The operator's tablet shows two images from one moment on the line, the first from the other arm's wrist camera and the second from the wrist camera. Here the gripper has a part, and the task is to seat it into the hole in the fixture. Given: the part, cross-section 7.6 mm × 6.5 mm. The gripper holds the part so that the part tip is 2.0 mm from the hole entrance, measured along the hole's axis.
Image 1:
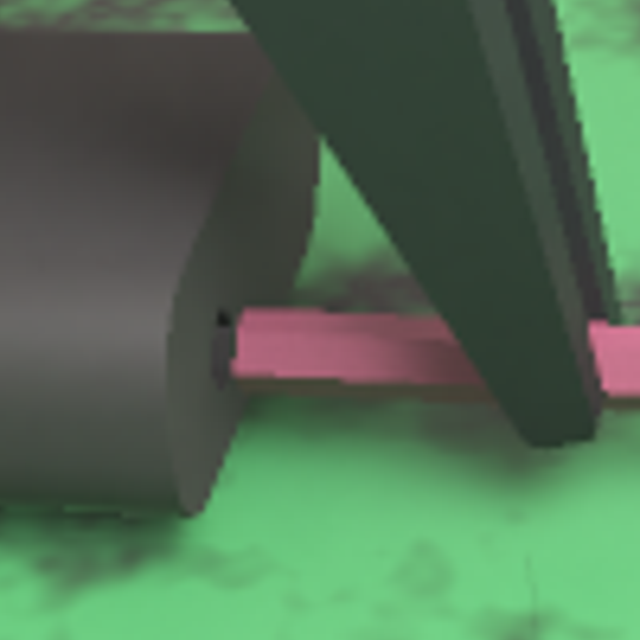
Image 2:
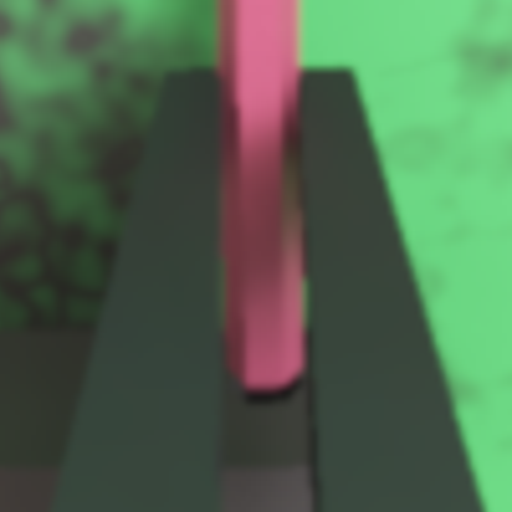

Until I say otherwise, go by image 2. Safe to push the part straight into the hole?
Yes. It's lined up and straight, so push it straight in.
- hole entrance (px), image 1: (222,349)
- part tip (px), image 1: (244,350)
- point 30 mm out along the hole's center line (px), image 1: (553,365)
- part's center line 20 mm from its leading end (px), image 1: (464,360)
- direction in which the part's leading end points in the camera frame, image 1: [-0.98, -0.06, 0.18]
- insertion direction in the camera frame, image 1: [-0.98, -0.06, 0.18]
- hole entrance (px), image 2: (265,383)
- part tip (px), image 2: (265,366)
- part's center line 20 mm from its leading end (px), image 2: (261,195)
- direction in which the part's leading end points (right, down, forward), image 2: [0.01, 0.96, 0.29]
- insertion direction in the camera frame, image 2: [0.01, 0.96, 0.29]
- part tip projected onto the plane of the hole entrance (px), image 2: (265,383)
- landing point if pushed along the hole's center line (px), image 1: (222,349)

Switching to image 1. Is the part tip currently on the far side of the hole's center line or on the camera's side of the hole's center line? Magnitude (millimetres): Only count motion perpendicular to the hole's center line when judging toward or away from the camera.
0.0 mm
